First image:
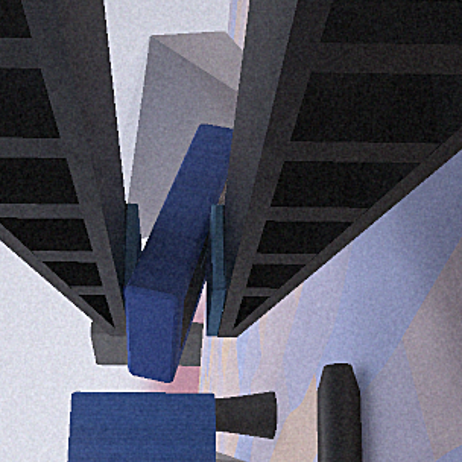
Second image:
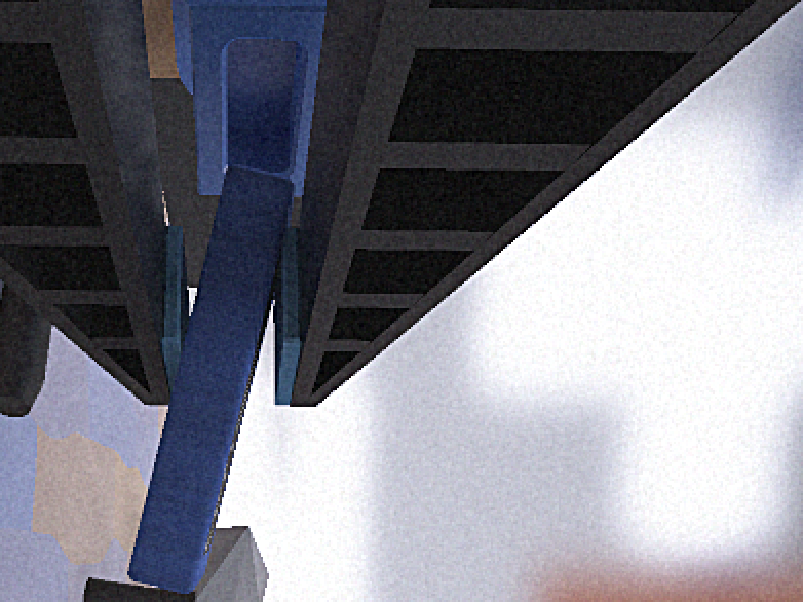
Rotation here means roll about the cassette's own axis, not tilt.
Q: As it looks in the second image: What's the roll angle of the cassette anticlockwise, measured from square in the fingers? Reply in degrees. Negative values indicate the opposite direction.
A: 2
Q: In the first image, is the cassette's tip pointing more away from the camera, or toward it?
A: toward
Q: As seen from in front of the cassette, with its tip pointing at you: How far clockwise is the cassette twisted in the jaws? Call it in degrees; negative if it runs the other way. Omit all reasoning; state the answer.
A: 2
